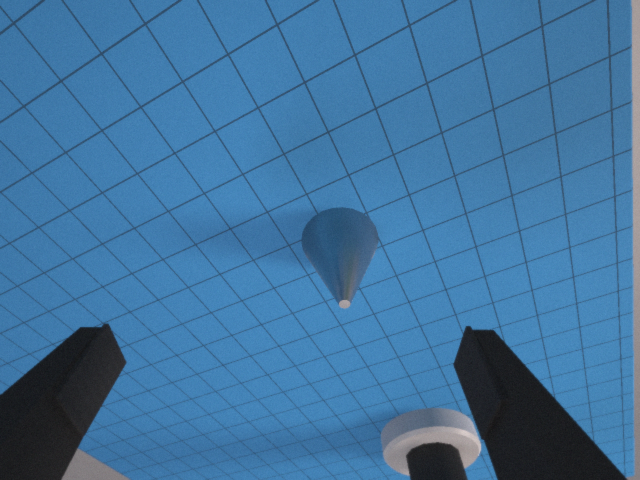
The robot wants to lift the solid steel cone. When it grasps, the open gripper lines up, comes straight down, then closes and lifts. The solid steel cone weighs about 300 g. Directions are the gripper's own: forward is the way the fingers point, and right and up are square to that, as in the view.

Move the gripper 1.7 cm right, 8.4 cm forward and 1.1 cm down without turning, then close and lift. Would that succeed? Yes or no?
No

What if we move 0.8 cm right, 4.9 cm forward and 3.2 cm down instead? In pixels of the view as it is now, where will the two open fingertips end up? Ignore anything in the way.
(207, 307) and (425, 309)
